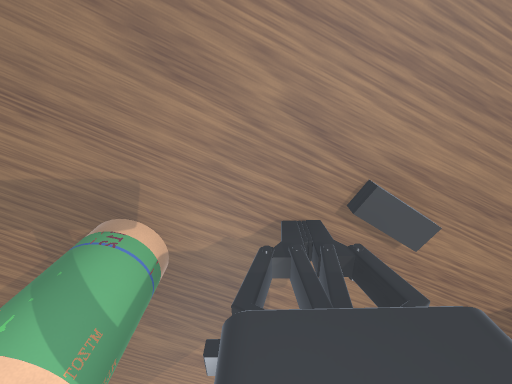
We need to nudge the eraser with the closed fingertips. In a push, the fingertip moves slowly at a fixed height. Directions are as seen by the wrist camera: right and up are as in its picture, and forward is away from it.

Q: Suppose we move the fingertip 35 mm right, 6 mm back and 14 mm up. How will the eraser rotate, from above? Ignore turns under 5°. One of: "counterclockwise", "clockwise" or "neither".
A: clockwise

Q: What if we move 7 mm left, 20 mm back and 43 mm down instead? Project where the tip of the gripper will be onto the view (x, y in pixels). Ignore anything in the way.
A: (295, 313)
